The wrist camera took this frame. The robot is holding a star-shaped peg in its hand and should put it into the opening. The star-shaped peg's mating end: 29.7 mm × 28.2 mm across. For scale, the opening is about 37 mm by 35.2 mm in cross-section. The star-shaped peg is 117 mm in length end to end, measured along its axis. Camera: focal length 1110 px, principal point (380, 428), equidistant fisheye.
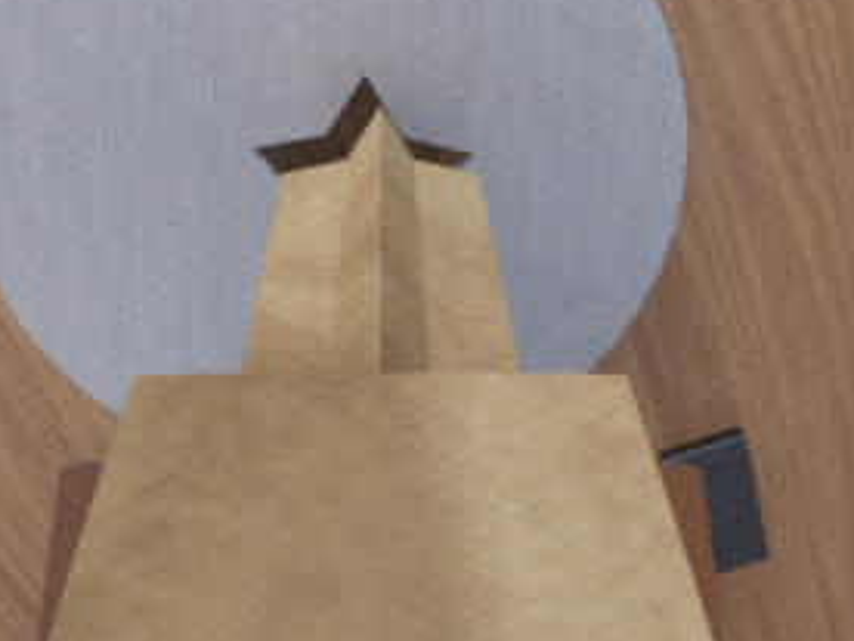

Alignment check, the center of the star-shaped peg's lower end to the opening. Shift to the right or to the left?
Left

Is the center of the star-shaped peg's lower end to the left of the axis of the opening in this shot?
No

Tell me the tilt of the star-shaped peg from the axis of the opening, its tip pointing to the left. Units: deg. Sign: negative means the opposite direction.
0

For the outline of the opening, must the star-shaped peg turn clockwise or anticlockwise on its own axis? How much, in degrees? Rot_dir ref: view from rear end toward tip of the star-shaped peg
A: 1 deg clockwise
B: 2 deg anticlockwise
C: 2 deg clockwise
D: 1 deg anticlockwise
C

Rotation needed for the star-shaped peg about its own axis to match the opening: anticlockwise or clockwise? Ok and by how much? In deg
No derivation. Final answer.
Clockwise, 2 deg

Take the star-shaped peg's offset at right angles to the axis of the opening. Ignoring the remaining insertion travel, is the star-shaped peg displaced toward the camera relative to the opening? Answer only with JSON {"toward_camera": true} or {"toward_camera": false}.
{"toward_camera": true}

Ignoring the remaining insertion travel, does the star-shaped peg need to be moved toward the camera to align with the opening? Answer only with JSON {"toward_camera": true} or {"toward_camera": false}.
{"toward_camera": false}

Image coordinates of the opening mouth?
(362, 184)

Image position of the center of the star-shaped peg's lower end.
(380, 202)

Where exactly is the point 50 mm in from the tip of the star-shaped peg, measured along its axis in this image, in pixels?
(380, 373)

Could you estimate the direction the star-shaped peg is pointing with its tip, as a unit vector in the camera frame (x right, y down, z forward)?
[0.00, -0.57, 0.82]

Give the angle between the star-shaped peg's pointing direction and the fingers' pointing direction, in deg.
26 deg

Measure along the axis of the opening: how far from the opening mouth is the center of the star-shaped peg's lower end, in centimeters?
1.6 cm

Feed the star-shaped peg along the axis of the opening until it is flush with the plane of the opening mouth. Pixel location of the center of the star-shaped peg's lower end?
(380, 165)

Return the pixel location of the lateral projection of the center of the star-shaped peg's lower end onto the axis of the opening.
(360, 222)
